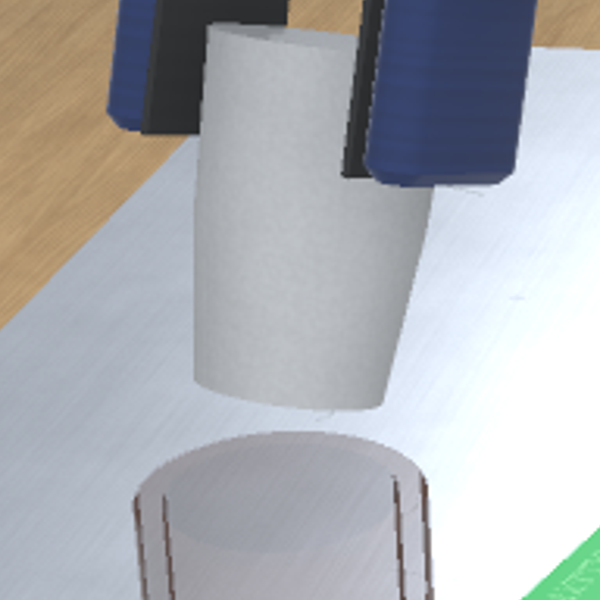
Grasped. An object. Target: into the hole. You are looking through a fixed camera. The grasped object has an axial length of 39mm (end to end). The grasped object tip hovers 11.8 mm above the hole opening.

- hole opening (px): [280, 495]
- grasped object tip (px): [288, 389]
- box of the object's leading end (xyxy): [193, 369, 382, 411]
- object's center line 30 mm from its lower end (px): [322, 118]
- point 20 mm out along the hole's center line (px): [268, 330]
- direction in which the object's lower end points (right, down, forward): [-0.12, 0.98, 0.14]
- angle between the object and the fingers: 0°
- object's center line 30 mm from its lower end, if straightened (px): [270, 133]
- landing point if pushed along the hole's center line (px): [295, 486]

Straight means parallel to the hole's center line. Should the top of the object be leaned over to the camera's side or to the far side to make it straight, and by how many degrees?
To the camera's side, 14 degrees.

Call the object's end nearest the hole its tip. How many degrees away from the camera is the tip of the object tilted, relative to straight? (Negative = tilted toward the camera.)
-14°

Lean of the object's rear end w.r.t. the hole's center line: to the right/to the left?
right

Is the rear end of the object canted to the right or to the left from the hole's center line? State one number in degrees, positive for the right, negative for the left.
11

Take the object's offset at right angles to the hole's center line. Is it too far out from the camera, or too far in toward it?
Too far out from the camera, 2 mm.

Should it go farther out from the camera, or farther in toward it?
Farther in toward the camera, 2 mm.
